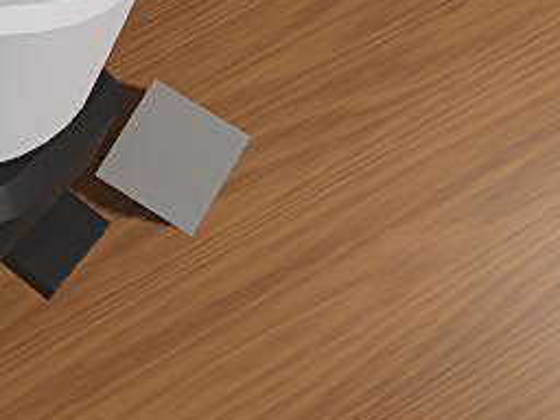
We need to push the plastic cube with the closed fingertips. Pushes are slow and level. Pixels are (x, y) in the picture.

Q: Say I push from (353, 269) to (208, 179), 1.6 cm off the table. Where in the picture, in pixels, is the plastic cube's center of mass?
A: (174, 158)

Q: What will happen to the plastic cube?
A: It slides along with almost no turn.
